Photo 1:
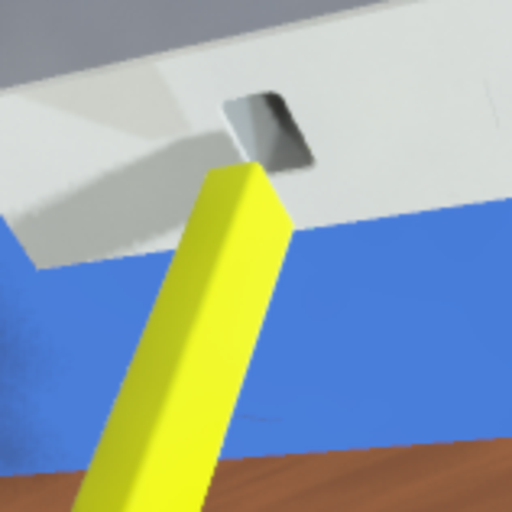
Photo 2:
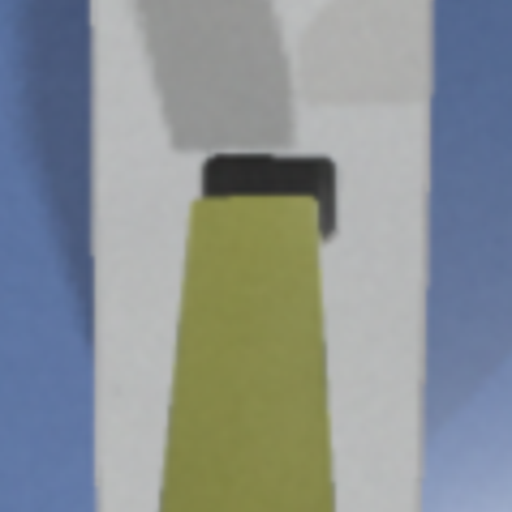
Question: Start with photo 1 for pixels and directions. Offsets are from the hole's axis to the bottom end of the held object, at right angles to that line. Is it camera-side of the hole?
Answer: No.

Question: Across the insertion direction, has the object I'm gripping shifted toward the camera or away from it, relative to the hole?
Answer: It has shifted away from the camera.

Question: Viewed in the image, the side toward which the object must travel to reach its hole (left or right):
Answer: Left

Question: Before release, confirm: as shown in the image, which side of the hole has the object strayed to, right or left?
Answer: Right

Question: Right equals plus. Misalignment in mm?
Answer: 0.6 mm
